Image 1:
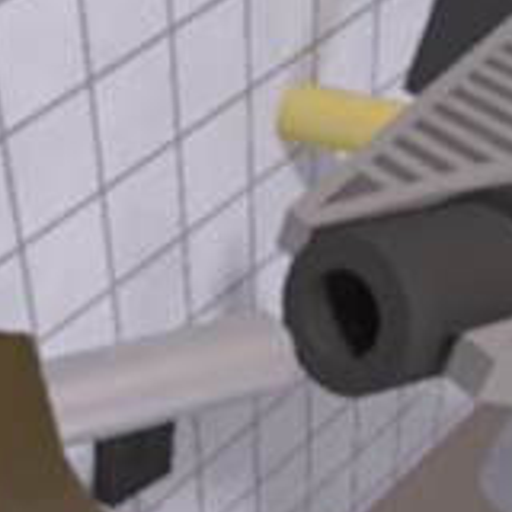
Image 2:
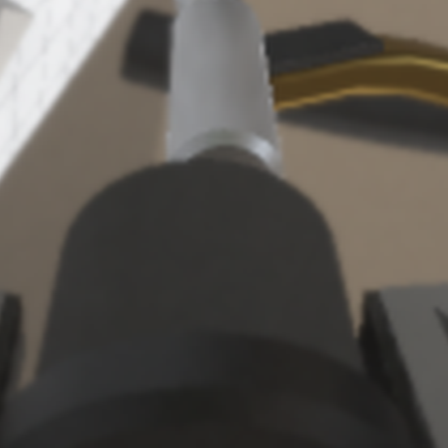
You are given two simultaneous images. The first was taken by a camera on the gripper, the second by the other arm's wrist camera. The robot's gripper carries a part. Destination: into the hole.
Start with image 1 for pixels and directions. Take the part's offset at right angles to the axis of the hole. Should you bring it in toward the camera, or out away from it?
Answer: Out away from it
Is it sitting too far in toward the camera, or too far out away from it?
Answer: Too far in toward the camera
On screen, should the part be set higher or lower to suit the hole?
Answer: higher
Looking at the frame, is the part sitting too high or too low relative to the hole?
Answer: Too low
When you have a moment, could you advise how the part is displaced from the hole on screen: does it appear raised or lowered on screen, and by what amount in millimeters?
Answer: Lowered, 2 mm
